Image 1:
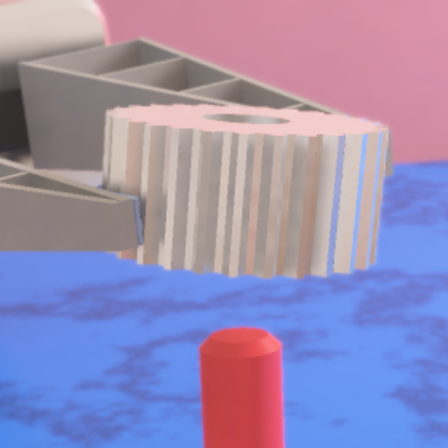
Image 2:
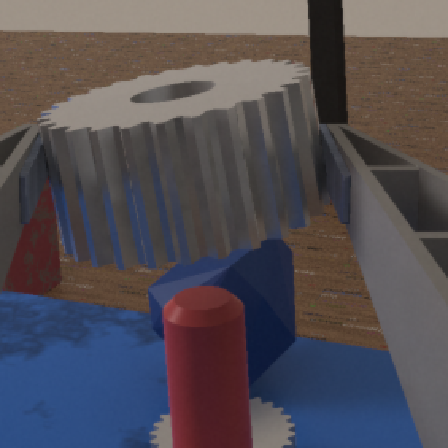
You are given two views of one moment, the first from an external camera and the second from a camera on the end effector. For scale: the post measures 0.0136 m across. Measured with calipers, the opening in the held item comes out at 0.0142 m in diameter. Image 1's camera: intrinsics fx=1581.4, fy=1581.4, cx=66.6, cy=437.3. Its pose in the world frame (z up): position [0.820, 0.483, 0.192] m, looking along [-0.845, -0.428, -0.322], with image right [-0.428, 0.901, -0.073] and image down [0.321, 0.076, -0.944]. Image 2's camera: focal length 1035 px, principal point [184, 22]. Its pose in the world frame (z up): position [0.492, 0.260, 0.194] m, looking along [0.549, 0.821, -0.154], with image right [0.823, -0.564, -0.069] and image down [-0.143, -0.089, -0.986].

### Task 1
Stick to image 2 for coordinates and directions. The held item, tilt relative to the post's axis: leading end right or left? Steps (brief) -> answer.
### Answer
Leading end at [196, 215]
20 mm back along its center line: [174, 98]
If it were straight, that would be at [188, 97]
The difference has a component of 14.0 px left
At about 6.19 px/mm, that's 14.0 / 6.19 = 2.3 mm
Its rear end leans asin(2.3 / 20) = 7° that way, so its leading end points right
Answer: Right
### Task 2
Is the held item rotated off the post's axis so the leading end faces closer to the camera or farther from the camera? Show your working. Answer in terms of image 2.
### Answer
If it were straight, the held item would be seen about 71° from end-on
It's seen about 73° from end-on
Its rear end leans 73 - 71 = 2° farther from the camera, so its leading end points closer to the camera
Answer: Closer
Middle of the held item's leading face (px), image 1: [236, 250]
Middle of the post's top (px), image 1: [239, 334]
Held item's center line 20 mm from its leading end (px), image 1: [245, 125]
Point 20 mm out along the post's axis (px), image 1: [234, 214]
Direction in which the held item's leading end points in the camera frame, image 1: [-0.04, 0.95, 0.30]
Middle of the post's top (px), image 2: [202, 297]
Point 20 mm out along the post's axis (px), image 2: [194, 181]
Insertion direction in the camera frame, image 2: [0.07, 0.99, 0.15]
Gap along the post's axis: 14.2 mm
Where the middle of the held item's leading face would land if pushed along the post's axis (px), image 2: [202, 297]
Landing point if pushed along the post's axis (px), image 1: [239, 334]
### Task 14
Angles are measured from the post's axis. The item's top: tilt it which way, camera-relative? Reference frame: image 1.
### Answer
Toward the camera.
